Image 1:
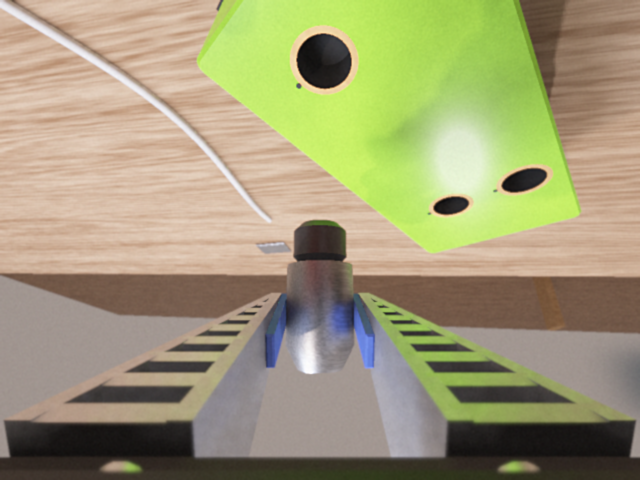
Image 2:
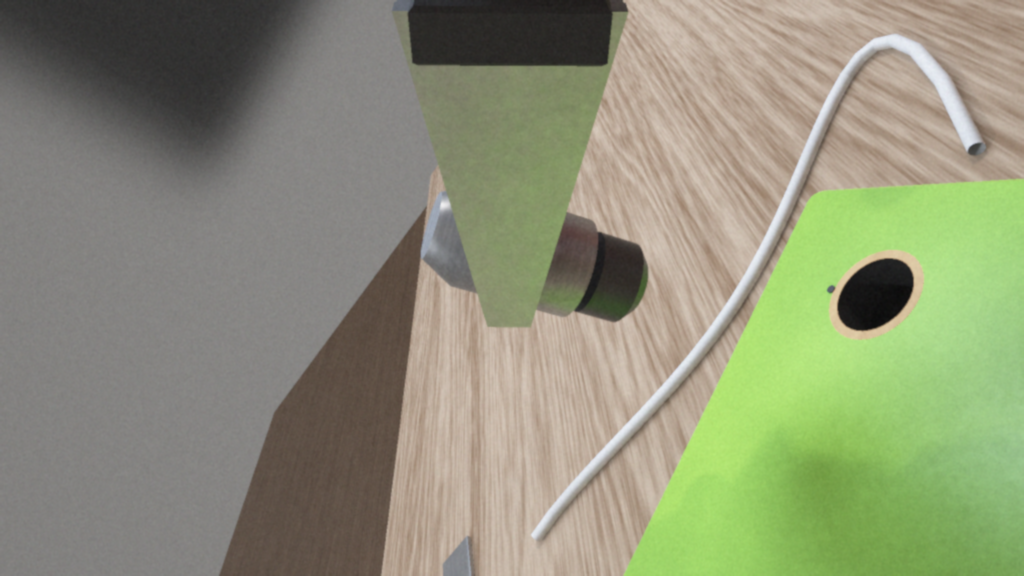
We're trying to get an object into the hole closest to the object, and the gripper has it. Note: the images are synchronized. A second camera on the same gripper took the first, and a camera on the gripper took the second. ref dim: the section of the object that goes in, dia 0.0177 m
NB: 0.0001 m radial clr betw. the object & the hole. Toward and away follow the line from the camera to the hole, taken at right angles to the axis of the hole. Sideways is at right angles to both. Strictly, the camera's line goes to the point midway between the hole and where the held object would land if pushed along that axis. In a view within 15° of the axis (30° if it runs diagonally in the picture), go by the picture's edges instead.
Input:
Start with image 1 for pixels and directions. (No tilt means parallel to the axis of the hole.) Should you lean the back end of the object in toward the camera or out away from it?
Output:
toward

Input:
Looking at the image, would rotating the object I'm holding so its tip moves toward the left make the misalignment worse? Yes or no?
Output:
Yes

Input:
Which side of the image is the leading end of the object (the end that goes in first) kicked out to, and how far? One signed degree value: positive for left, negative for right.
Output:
5°

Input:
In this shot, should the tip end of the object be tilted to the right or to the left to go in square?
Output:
It should be tilted to the right.

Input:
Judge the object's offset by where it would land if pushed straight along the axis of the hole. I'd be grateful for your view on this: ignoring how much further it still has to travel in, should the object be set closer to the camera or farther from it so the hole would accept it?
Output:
closer

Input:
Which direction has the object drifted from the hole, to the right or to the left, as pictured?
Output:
It has drifted to the right.

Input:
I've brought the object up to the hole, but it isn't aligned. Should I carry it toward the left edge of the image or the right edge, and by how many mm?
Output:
The left edge, 3.8 mm

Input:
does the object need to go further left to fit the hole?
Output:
yes
